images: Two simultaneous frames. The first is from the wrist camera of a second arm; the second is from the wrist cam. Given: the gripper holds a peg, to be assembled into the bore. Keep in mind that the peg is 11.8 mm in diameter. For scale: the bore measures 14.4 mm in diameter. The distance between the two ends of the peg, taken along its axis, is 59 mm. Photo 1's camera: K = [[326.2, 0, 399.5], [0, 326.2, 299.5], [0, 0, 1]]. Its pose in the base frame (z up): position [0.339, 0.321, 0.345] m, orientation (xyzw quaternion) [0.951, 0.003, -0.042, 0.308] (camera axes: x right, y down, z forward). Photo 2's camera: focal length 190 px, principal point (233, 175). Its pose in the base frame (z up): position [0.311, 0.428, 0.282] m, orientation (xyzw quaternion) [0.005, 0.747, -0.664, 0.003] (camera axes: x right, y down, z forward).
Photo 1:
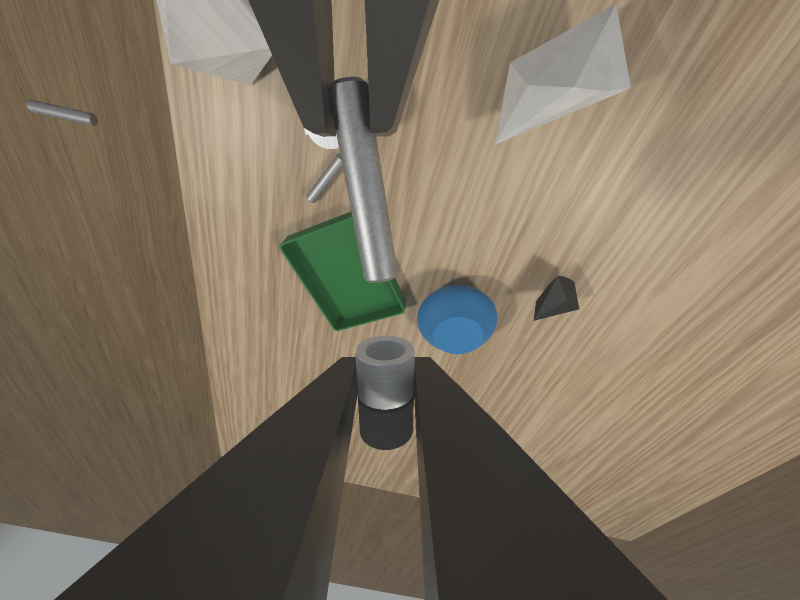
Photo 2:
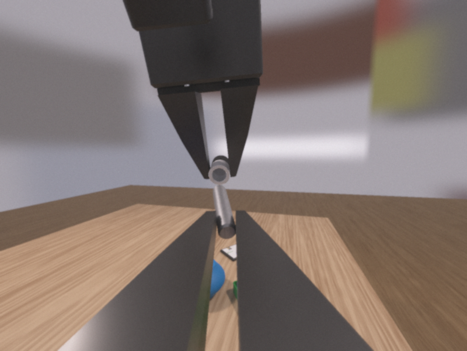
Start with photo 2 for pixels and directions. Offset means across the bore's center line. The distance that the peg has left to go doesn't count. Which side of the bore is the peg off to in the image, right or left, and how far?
Right, 2 mm

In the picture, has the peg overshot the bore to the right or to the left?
It has overshot to the right.

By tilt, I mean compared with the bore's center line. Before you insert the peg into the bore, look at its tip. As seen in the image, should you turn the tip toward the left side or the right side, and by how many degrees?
The right side, 8 degrees

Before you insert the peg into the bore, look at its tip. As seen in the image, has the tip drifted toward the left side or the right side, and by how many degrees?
The left side, 8 degrees

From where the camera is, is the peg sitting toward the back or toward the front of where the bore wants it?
back
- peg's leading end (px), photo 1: (381, 278)
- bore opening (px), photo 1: (385, 348)
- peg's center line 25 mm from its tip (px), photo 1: (368, 205)
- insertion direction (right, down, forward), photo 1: [0.00, 0.93, 0.36]
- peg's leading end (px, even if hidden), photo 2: (219, 190)
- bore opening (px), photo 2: (219, 175)
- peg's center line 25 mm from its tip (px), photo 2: (222, 204)
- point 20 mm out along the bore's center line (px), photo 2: (217, 183)
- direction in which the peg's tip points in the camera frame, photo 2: [-0.15, -0.36, 0.92]
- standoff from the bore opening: 2.5 cm
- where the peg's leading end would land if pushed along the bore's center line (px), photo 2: (220, 179)
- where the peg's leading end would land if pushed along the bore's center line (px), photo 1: (382, 342)
